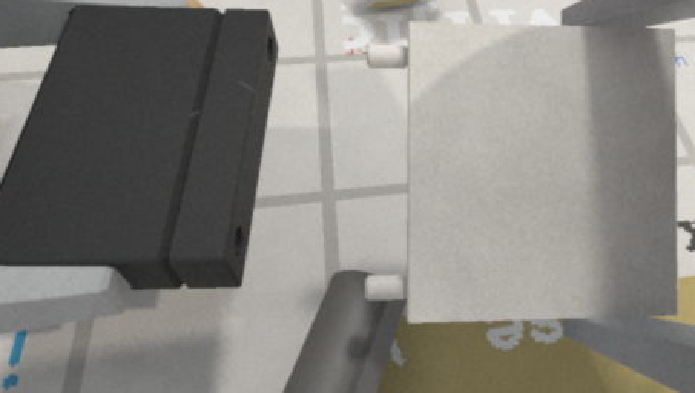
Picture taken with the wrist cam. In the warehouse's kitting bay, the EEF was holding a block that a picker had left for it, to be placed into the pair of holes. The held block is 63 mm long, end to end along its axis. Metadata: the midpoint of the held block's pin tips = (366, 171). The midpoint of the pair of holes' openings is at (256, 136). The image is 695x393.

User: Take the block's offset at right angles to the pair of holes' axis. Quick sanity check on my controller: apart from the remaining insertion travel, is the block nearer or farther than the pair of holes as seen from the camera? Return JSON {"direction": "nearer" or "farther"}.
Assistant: {"direction": "nearer"}
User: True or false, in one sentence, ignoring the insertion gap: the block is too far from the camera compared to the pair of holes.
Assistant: False, it is not too far from the camera.
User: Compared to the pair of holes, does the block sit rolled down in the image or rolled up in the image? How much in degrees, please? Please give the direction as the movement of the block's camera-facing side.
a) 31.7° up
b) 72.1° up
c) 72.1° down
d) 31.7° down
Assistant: d
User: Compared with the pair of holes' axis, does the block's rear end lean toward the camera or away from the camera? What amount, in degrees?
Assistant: 0.0°
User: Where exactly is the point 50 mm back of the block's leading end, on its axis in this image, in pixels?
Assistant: (610, 171)
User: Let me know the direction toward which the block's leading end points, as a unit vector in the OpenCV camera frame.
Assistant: [-0.99, 0.00, -0.11]
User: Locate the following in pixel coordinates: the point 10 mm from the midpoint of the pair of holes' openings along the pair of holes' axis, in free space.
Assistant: (308, 136)
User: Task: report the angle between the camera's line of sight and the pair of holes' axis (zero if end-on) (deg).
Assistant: 76.9°
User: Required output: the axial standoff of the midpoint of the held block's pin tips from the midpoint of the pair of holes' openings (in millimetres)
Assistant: 22 mm
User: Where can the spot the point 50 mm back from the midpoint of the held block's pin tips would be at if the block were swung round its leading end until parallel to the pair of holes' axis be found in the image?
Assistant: (610, 171)
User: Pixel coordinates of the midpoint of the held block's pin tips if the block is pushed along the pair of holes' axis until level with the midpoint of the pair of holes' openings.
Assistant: (253, 171)
